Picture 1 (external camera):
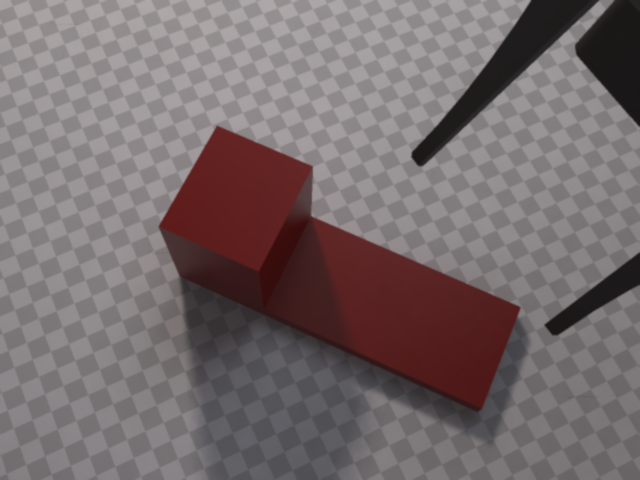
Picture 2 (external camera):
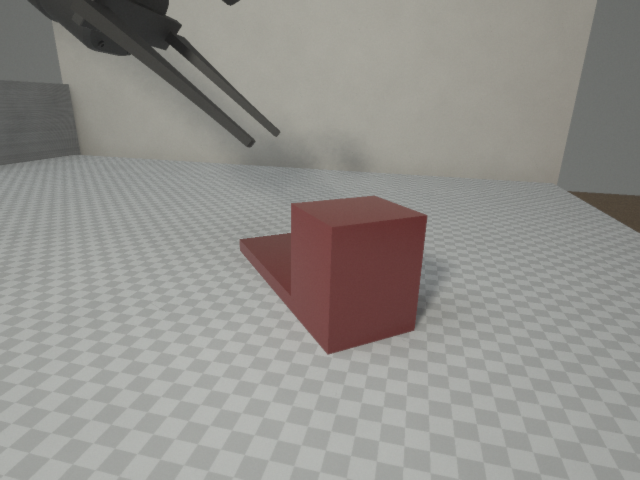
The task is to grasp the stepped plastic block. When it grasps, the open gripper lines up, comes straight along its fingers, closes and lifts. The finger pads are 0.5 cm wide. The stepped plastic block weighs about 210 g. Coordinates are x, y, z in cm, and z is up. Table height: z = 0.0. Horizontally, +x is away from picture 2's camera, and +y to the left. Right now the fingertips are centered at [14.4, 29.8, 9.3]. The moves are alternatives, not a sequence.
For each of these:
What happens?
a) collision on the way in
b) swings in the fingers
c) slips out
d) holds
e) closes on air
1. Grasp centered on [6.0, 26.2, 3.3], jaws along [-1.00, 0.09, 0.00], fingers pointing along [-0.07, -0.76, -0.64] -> c
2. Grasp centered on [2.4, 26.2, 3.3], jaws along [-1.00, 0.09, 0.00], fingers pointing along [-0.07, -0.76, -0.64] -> a
